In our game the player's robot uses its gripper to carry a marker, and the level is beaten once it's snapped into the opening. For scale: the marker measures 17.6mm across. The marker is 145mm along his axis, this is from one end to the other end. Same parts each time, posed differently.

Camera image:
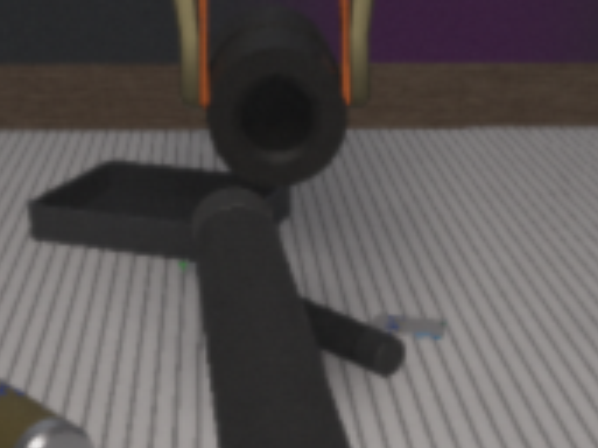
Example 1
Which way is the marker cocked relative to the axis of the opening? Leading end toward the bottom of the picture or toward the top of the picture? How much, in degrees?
0°

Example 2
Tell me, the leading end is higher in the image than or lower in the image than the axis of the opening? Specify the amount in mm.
lower, 11 mm

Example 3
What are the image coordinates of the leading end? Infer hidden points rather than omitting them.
(232, 226)

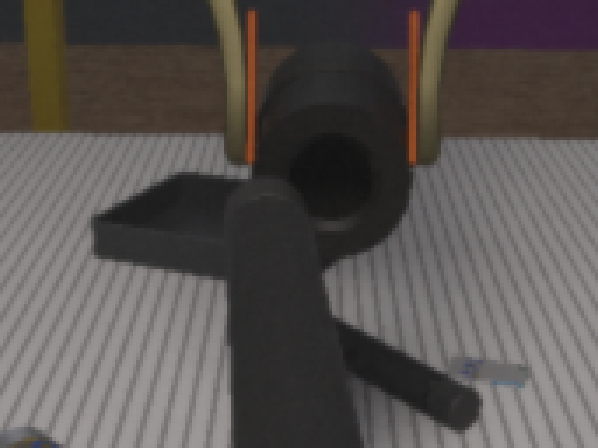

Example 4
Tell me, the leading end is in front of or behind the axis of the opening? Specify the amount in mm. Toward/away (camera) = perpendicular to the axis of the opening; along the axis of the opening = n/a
behind, 5 mm

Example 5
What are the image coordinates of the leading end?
(265, 215)

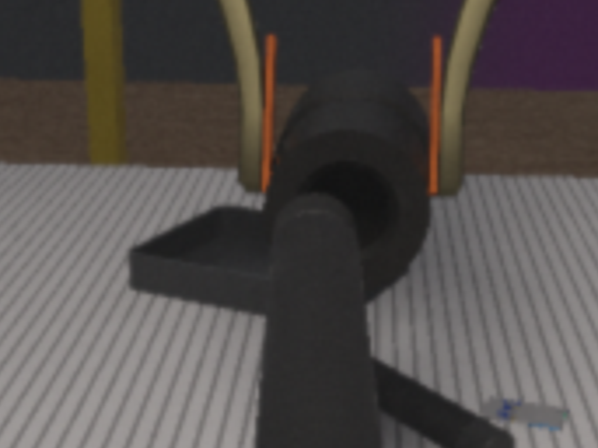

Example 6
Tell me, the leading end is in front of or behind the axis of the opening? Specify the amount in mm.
behind, 5 mm

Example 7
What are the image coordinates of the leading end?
(314, 232)

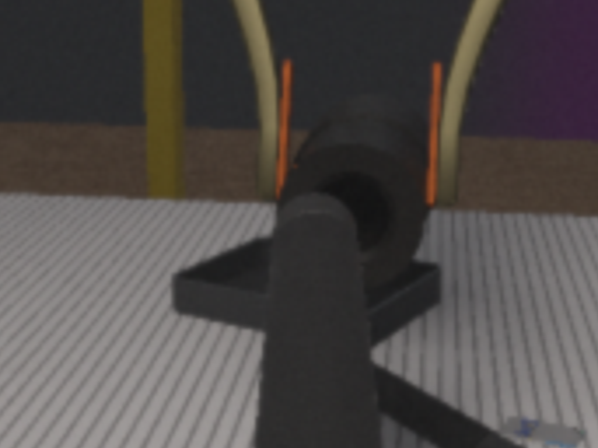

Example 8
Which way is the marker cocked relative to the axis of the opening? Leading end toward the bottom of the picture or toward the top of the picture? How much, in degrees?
up, 3°

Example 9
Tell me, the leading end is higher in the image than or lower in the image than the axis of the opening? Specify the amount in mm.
higher, 4 mm

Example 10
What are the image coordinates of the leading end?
(314, 232)

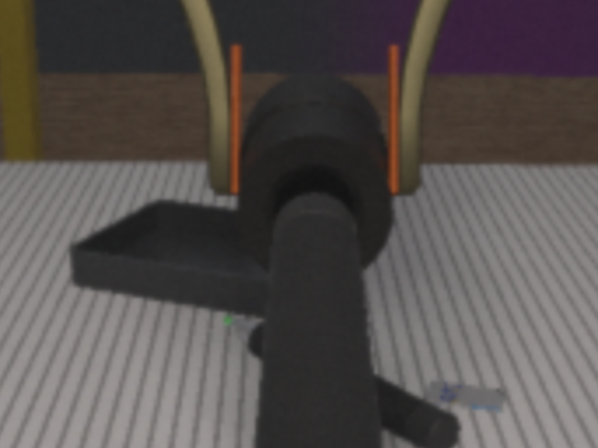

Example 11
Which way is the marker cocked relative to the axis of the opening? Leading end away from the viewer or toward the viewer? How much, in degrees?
0°

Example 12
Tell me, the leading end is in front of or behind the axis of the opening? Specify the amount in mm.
0 mm

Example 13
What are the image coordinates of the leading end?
(314, 232)

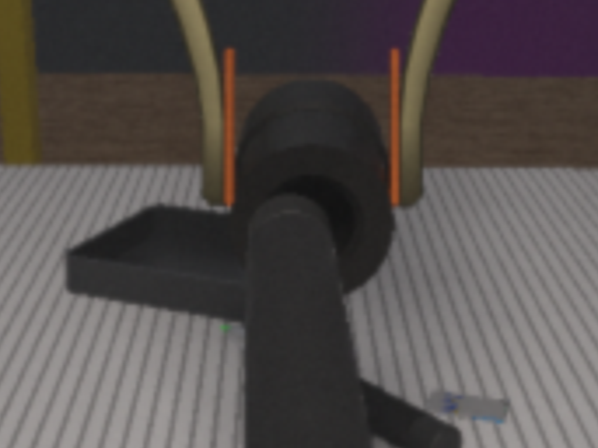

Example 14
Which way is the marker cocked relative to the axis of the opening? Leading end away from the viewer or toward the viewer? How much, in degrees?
0°

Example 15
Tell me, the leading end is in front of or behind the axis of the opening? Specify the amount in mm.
behind, 1 mm

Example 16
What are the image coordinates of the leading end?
(289, 233)
